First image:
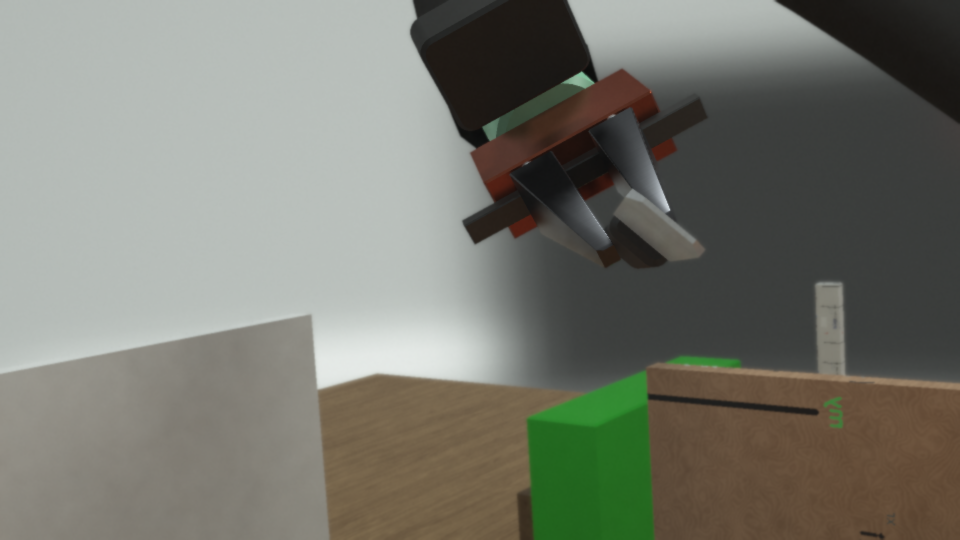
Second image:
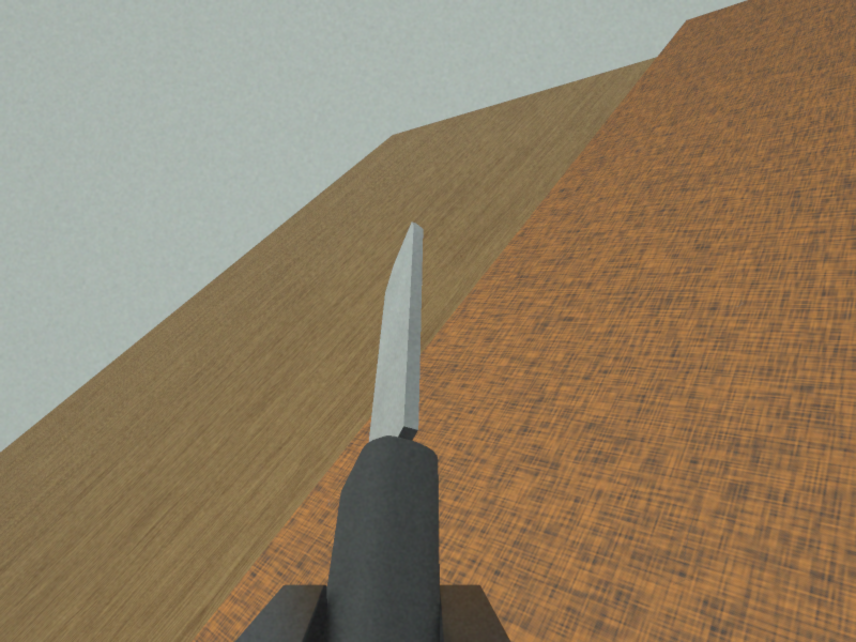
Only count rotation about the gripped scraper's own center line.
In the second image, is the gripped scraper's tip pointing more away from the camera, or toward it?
Away
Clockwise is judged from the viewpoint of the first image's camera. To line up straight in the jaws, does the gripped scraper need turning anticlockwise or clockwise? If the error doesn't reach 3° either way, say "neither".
Clockwise
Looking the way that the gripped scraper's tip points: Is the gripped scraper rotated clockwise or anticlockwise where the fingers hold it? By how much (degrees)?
Clockwise, 21°
